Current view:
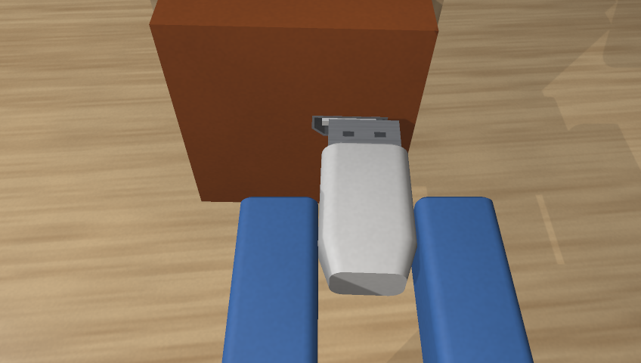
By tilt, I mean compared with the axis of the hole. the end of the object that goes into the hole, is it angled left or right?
right
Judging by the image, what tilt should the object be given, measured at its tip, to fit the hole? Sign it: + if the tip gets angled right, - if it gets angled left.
-1.5°
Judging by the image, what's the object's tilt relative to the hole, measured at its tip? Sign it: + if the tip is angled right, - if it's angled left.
1.5°
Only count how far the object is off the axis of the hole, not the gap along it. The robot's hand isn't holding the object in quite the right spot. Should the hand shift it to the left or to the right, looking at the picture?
It should shift it to the left.
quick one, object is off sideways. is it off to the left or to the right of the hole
to the right
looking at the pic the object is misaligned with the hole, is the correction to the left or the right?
to the left
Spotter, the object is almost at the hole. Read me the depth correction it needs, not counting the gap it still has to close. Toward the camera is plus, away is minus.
-1 mm
